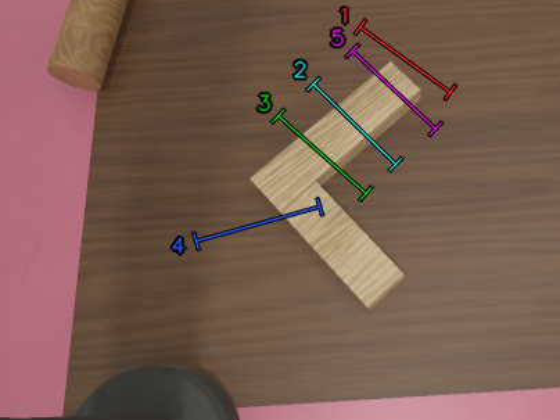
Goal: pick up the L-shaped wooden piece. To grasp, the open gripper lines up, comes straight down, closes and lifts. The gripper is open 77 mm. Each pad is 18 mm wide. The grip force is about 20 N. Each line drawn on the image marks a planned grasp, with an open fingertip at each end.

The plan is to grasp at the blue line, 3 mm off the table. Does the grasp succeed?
No.
